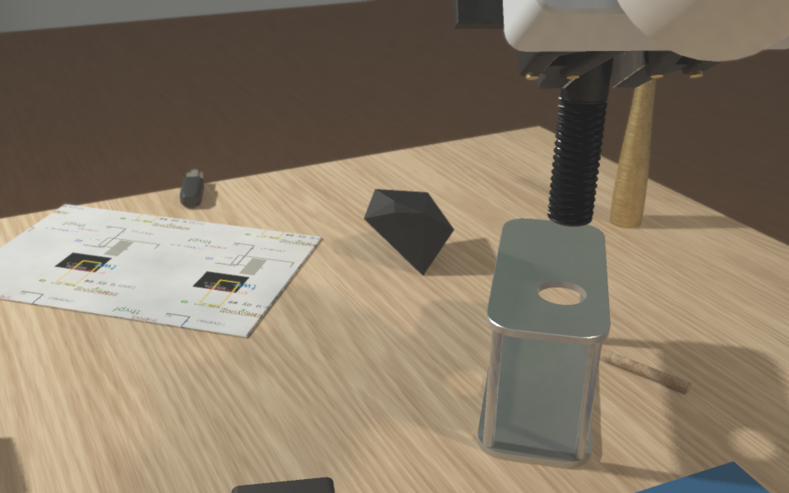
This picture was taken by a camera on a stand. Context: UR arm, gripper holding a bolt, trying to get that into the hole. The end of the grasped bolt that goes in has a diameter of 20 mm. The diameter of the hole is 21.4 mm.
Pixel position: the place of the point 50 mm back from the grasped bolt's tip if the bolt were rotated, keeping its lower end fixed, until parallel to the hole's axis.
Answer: (582, 106)

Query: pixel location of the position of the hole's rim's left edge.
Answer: (537, 289)

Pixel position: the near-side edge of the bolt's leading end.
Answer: (568, 226)

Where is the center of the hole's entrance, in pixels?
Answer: (561, 292)

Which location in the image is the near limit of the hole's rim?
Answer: (560, 304)

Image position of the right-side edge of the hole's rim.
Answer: (586, 295)

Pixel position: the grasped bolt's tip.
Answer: (569, 218)

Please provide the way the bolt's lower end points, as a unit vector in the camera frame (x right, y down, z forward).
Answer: [-0.01, 0.90, 0.44]

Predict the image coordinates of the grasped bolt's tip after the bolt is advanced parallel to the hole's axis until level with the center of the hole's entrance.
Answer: (562, 283)

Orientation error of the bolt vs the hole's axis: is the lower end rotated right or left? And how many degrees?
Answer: 0°

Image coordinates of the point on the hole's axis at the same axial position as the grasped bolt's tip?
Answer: (569, 226)

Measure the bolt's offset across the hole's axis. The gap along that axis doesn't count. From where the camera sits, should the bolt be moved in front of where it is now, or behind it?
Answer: in front

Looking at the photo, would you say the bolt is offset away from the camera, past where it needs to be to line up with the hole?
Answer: Yes

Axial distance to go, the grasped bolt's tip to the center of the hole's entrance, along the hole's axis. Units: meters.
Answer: 0.032 m

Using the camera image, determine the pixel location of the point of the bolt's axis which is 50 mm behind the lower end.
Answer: (582, 106)
